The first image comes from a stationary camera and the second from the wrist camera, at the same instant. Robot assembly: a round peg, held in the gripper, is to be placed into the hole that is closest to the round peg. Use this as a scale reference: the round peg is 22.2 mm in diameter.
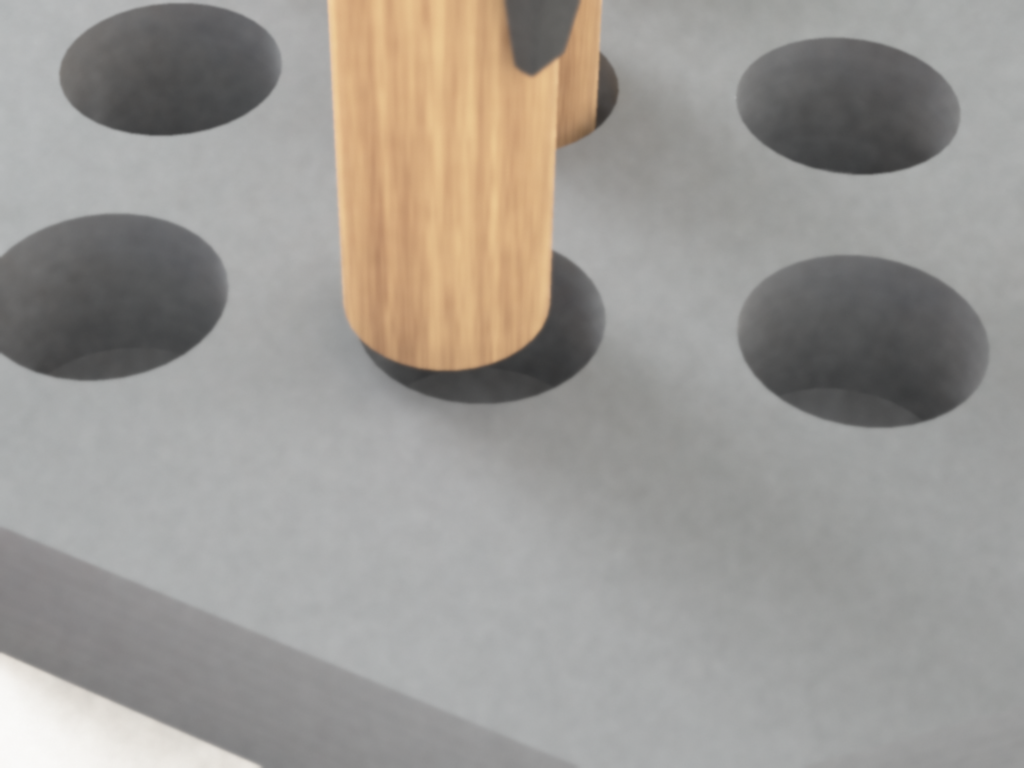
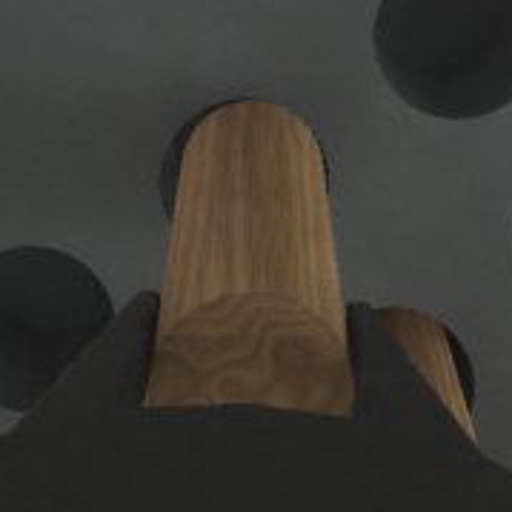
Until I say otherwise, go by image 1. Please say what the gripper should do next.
Move the round peg 4 mm right and 3 mm to the far side. Then push it straight in.
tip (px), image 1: (446, 298)
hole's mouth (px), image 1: (480, 315)
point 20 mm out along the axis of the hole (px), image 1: (482, 174)
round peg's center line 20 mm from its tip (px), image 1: (445, 152)
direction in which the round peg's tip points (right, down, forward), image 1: [-0.02, 0.71, 0.70]
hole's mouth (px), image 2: (244, 182)
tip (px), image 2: (252, 170)
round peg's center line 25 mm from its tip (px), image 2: (251, 258)
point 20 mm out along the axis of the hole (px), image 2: (243, 249)
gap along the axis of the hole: 5 mm
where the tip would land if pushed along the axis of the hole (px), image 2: (252, 156)
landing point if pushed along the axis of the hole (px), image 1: (447, 331)
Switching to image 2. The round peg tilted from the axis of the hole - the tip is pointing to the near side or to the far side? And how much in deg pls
0°
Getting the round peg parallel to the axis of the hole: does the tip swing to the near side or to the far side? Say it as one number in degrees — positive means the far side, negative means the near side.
0
